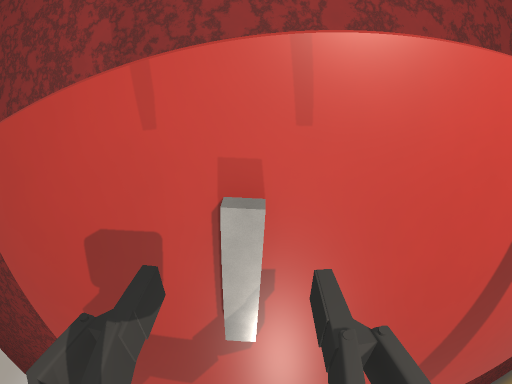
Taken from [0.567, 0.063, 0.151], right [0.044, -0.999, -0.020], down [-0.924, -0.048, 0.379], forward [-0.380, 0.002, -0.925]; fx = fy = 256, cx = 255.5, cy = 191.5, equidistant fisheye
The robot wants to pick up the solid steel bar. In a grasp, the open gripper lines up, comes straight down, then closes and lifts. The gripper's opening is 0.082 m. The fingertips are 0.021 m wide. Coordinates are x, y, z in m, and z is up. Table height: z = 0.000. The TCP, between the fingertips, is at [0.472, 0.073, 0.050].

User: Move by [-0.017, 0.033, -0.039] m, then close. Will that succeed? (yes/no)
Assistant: no

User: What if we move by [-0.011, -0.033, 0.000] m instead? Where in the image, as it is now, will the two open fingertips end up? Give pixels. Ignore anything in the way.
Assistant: [221, 301] and [362, 297]

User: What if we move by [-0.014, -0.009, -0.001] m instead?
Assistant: [180, 298] and [322, 300]

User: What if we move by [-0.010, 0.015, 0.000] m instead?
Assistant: [142, 290] and [282, 297]
